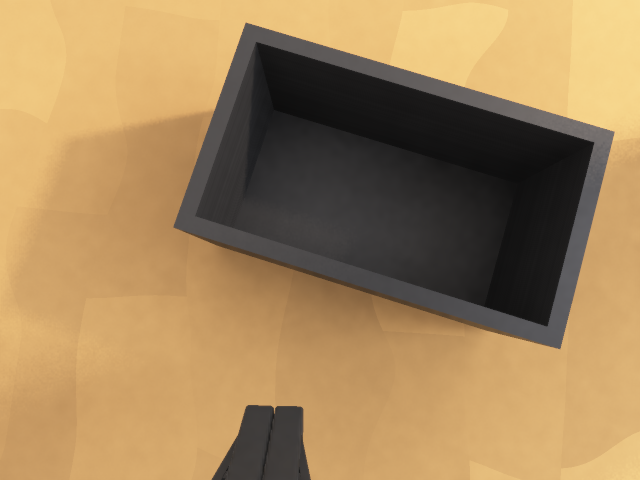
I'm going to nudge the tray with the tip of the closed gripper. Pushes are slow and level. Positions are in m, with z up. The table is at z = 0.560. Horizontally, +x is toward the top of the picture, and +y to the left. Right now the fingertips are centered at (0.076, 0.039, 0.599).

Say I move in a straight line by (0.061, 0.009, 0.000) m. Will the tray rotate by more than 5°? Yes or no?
Yes

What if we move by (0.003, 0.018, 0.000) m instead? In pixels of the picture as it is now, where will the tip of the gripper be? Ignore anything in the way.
(198, 422)

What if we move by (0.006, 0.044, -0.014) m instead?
(114, 396)
